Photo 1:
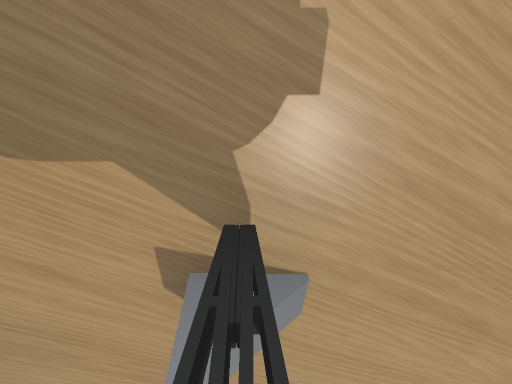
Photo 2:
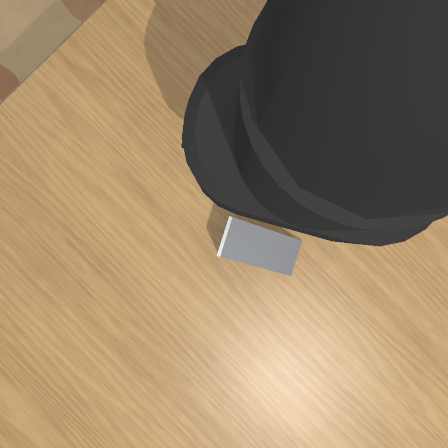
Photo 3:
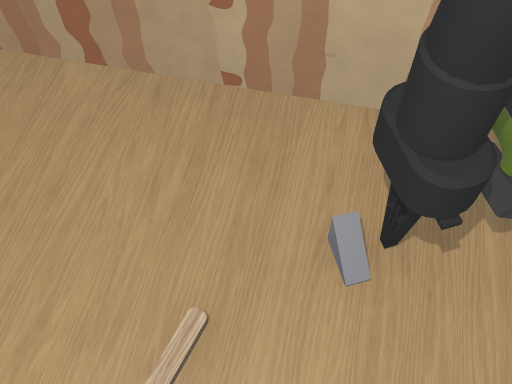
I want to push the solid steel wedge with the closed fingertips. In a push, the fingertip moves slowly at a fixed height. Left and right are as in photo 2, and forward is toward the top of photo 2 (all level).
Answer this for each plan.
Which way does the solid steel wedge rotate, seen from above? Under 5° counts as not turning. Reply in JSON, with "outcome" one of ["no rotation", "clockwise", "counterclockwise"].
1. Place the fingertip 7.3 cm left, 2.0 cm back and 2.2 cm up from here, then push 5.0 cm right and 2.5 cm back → {"outcome": "counterclockwise"}
